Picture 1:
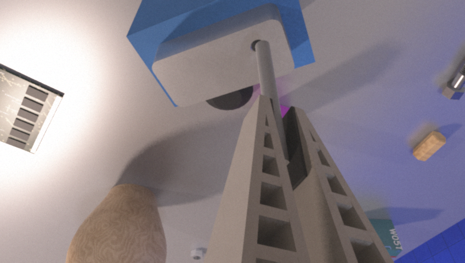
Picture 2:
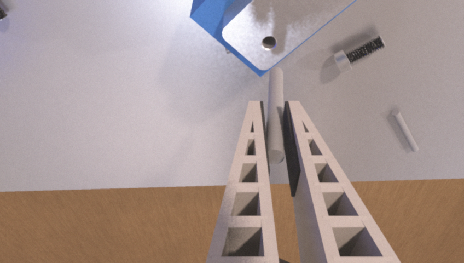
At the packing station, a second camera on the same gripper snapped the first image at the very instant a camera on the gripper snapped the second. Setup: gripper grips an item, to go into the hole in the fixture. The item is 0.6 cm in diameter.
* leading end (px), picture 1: (262,46)
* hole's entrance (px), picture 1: (258,46)
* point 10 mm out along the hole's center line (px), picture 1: (259,58)
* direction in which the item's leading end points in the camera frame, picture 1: [-0.05, -0.81, 0.58]
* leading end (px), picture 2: (276,73)
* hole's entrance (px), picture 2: (269,43)
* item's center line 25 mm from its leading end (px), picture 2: (275,103)
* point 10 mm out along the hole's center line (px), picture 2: (270,55)
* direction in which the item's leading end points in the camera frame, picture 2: [0.11, -0.60, 0.79]
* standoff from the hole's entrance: 12.8 mm
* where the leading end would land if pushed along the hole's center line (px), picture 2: (273,57)
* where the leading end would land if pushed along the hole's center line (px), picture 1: (260,30)
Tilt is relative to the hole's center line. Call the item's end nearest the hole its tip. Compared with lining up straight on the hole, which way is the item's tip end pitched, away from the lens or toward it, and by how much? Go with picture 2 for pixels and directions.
Away from the lens, 9°
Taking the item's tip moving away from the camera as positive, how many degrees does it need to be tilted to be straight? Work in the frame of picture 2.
-9°
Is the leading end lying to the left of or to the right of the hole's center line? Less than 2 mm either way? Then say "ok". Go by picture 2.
ok
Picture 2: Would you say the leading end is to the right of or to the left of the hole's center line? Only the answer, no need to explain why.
right
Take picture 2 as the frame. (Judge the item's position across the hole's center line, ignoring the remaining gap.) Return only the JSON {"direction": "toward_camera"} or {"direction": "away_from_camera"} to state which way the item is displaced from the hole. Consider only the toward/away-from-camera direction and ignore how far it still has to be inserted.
{"direction": "away_from_camera"}
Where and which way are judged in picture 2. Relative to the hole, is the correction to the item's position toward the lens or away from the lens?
Toward the lens
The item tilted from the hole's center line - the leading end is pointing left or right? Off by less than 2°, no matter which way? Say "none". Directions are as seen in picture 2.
right
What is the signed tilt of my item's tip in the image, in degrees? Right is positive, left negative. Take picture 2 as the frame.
5°
